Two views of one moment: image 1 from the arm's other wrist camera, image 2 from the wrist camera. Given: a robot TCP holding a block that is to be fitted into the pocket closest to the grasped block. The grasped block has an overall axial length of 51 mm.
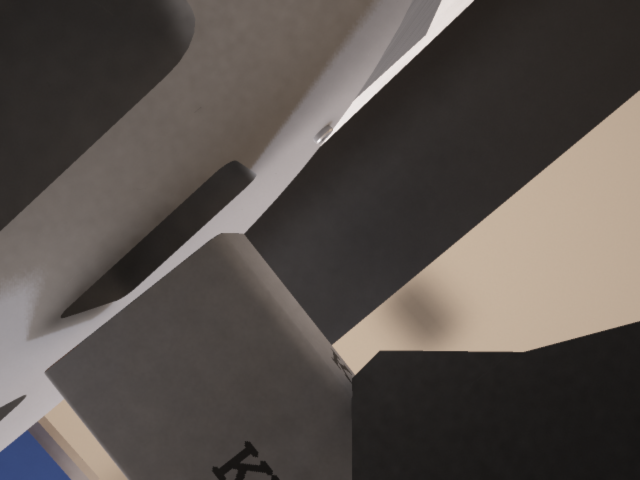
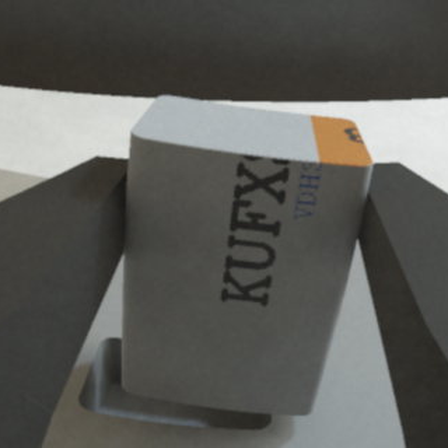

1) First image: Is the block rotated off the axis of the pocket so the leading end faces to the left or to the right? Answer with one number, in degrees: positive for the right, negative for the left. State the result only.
3

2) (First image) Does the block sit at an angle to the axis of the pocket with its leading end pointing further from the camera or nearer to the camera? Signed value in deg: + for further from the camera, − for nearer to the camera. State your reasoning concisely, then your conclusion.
If it were straight, the block would be seen about 82° from end-on
It's seen about 83° from end-on
Its rear end leans 83 - 82 = 1° further from the camera, so its leading end points nearer to the camera
Answer: -1

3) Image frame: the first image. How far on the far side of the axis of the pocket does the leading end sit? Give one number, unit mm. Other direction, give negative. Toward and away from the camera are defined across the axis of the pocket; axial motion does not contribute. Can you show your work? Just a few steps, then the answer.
The first image: leading end at (155, 295), pocket at (169, 238)
The second image: leading end at (221, 369), pocket at (178, 382)
Let g be the gap along the axis, d the offset away from the first image's camera, and s the offset to the right in the first image
s ≈ -7.8 mm
In the first image it looks 5.7 mm out along the axis: 0.98 g + 0.21 d + 0.01 s = 5.7
In the second image it looks 2.7 mm out along the axis: 0.68 g + 0.65 d + 0.32 s = 2.7
Solving: g = 5.4 mm, d = 2.4 mm
Answer: 2.4

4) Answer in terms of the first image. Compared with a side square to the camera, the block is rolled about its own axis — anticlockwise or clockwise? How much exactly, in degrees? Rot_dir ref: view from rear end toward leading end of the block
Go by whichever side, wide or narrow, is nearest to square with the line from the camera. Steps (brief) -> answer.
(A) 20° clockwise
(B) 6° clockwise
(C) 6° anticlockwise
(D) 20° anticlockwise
Across its leading end, its midline runs from (76, 357) to (234, 232)
Square to the camera, that would run from (61, 363) to (236, 236)
So it's rolled about 20° anticlockwise
Answer: D

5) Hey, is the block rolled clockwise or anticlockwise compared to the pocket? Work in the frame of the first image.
clockwise

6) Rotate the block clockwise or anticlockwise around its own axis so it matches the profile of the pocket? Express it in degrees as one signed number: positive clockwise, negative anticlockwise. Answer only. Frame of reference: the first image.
-2

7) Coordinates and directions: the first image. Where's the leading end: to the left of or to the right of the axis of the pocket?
left

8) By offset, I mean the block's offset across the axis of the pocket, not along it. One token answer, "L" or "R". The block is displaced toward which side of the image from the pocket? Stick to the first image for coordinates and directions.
L
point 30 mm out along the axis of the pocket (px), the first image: (289, 373)
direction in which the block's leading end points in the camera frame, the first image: [-0.62, -0.78, 0.00]
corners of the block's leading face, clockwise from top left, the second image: (144, 321), (309, 343), (315, 417), (118, 391)
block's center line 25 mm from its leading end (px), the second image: (235, 269)
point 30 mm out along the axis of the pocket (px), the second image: (177, 265)
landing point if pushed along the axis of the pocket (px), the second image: (221, 387)
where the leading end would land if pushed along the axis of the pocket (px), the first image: (133, 271)

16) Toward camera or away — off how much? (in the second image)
0.9 mm toward the camera.

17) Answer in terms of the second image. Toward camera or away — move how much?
0.9 mm away from the camera.
